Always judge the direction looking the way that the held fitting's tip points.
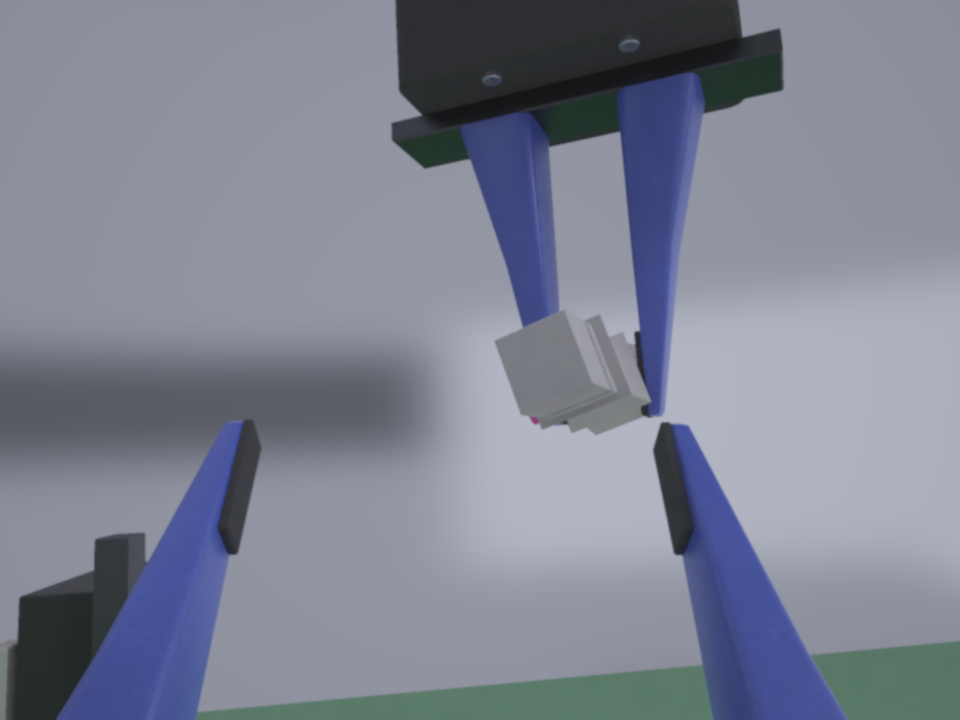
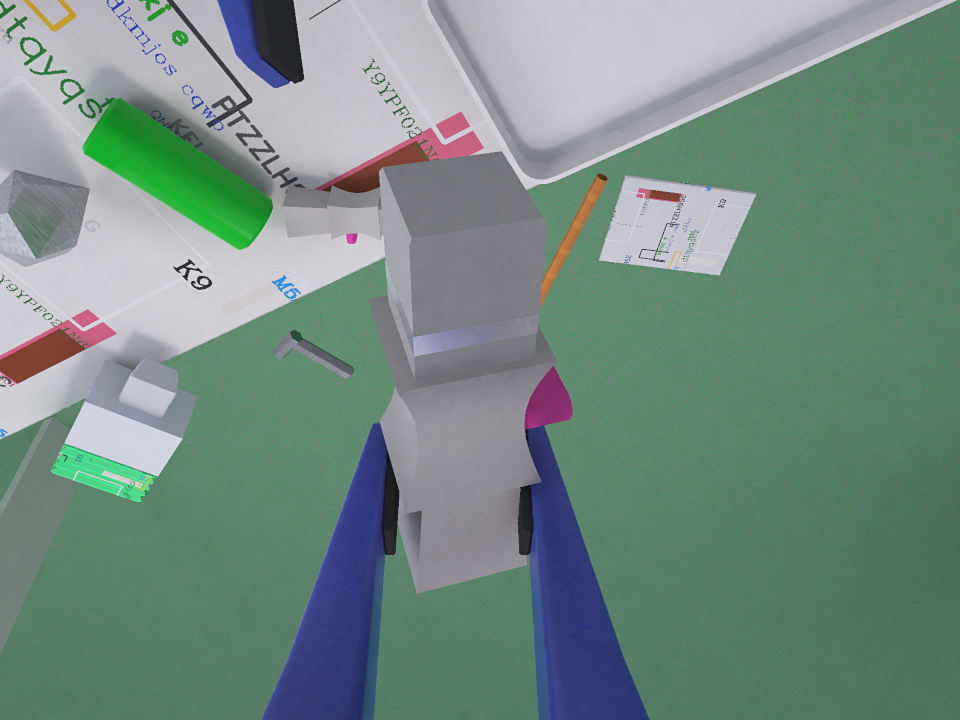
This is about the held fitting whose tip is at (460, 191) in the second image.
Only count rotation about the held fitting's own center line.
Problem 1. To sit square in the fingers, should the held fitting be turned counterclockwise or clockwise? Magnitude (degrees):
counterclockwise, 16°
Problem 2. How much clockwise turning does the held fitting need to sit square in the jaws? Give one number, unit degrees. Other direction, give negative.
-16
